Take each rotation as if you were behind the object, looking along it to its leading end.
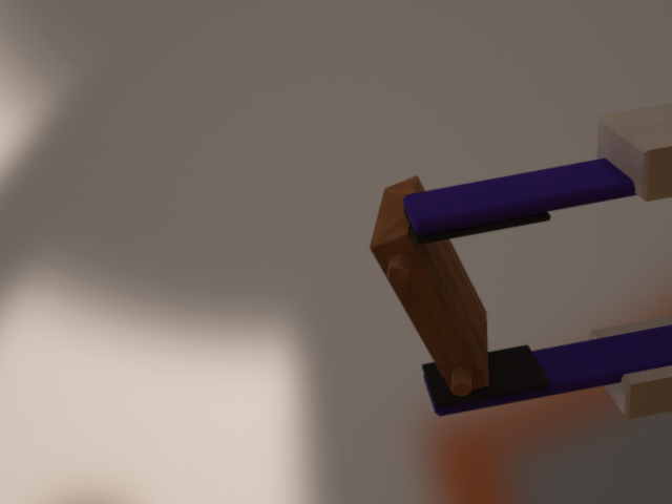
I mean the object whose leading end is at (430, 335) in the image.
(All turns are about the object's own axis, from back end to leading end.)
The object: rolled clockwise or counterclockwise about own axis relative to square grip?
clockwise

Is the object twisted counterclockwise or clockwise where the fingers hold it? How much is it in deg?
20° clockwise
